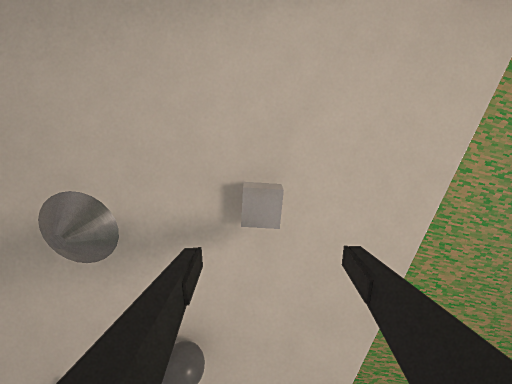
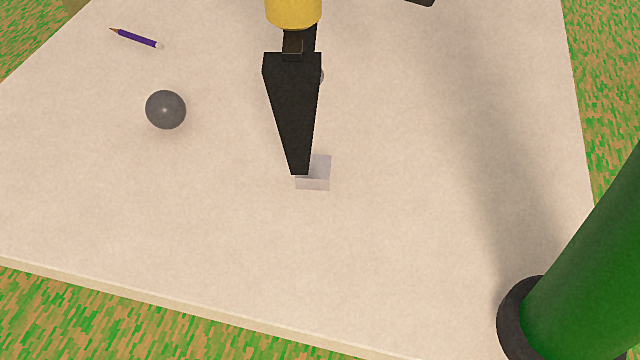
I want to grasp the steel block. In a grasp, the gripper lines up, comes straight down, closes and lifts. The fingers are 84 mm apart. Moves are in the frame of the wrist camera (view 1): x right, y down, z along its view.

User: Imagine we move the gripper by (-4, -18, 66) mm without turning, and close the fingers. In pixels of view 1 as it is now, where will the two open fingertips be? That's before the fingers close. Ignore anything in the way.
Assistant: (214, 215) and (310, 214)

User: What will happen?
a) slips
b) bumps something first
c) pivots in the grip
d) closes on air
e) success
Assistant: e

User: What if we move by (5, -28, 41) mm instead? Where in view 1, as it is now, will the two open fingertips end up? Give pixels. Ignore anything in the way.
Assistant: (221, 205) and (329, 204)

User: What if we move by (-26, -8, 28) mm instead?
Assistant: (174, 234) and (291, 233)

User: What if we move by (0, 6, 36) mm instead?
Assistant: (213, 251) and (324, 250)

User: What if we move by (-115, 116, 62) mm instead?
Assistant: (84, 371) and (182, 370)

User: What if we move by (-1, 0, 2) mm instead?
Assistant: (202, 255) and (339, 254)

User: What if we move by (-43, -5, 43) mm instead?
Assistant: (160, 234) and (267, 233)

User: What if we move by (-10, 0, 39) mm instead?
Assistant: (201, 242) and (311, 241)

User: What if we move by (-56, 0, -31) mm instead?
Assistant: (69, 274) and (247, 272)
